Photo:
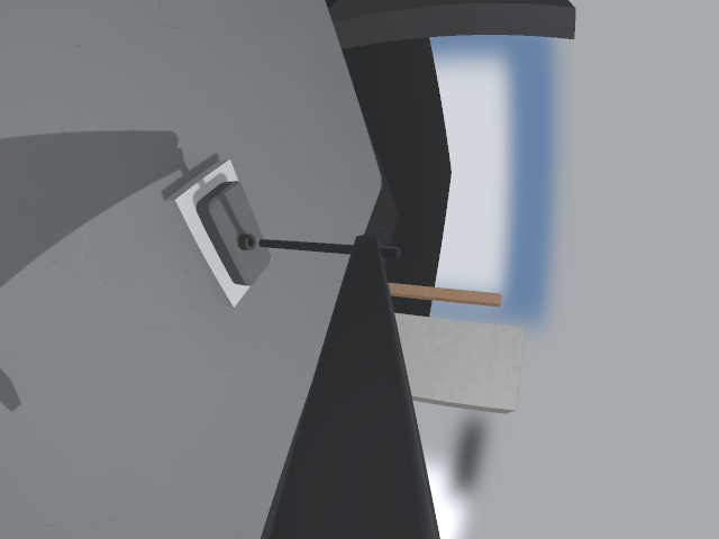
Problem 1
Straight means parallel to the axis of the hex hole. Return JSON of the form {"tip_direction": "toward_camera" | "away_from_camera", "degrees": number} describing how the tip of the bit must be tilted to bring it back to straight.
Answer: {"tip_direction": "toward_camera", "degrees": 8}
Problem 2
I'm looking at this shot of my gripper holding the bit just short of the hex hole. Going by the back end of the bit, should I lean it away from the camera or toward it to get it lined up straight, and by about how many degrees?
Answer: Away from the camera, 8°
